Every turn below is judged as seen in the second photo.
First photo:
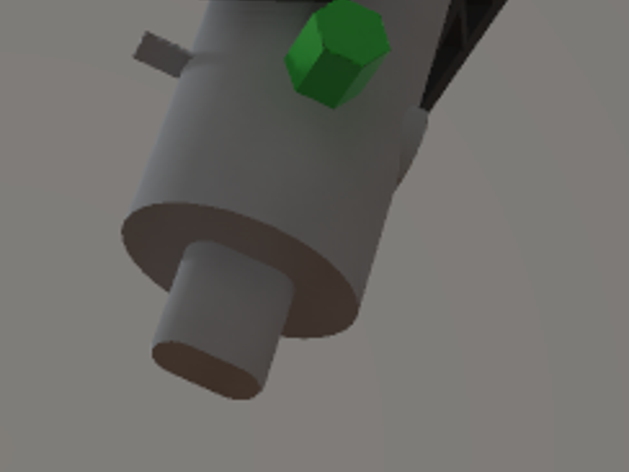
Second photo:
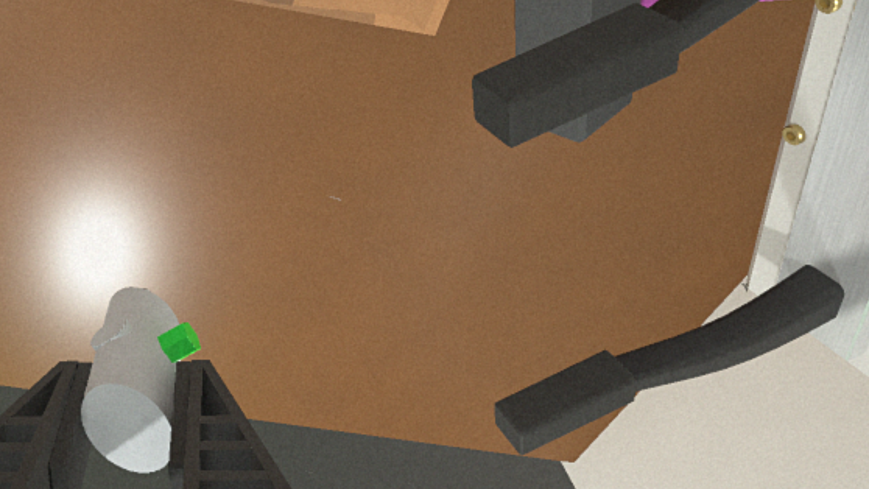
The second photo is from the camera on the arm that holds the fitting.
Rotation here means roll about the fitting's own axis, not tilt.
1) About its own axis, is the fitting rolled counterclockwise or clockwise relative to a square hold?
Counterclockwise
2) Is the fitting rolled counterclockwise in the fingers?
Yes
